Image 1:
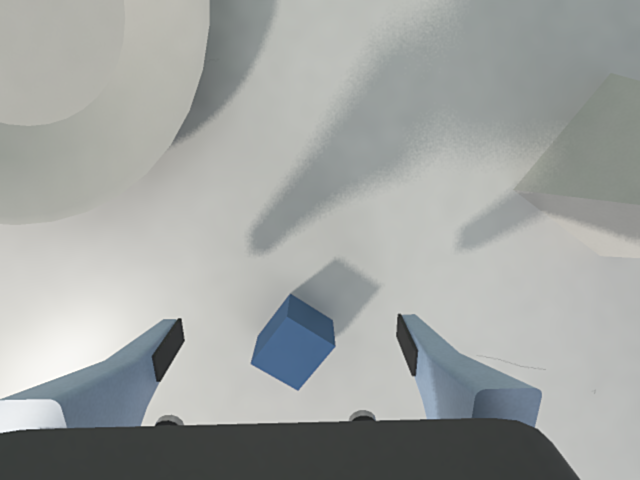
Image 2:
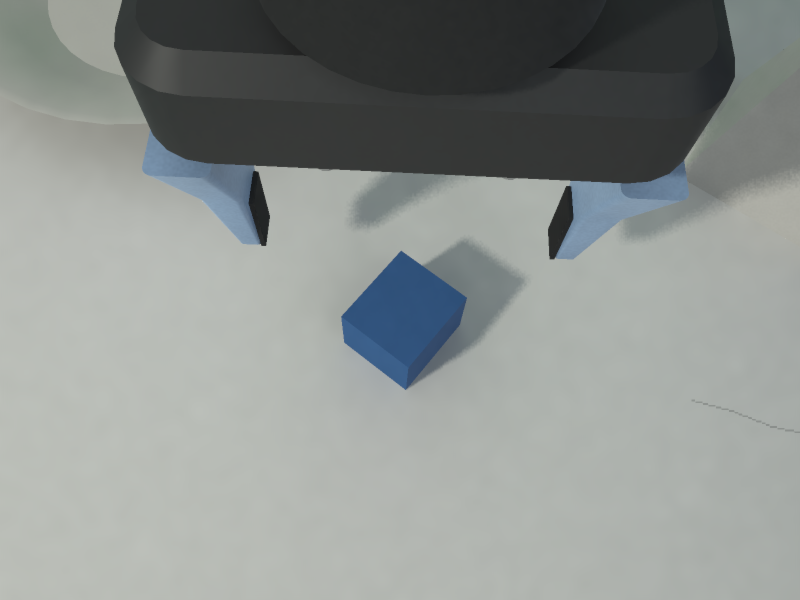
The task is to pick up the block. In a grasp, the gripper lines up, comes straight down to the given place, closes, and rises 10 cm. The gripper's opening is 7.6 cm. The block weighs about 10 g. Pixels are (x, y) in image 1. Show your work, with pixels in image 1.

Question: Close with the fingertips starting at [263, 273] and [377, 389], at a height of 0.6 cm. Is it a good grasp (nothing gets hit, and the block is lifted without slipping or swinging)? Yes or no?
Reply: Way in: clear.
The fingers overlap it by 1.4 cm from their tips.
Width at the pads: 2.2 cm
Once gripped, the pads press on it head-on.
Weight: about 10 g
Center of mass: [294, 340], 1.0 cm horizontally from the middle of where it's gripped
The pads can hold that.
Answer: Yes
